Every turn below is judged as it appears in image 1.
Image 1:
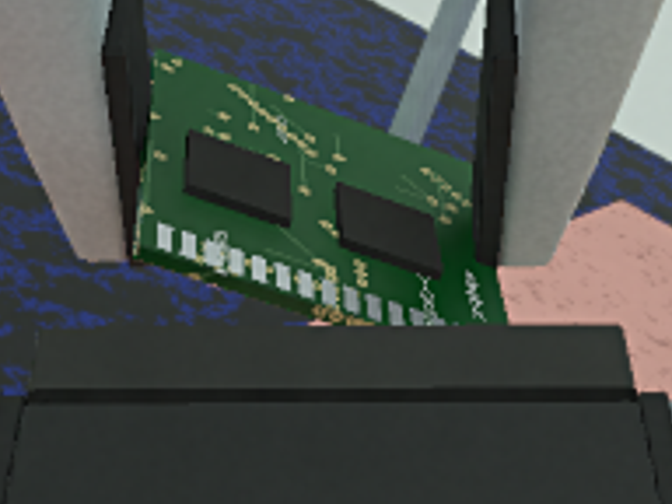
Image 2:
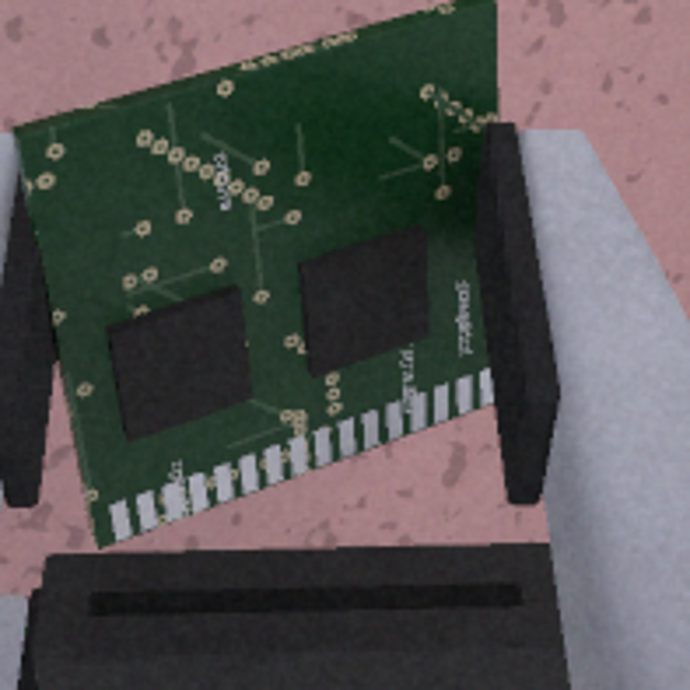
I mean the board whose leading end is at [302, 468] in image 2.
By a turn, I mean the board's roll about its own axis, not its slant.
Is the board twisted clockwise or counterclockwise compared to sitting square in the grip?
Clockwise
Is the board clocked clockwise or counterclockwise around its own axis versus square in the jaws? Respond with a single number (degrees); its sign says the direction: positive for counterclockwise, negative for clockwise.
-23
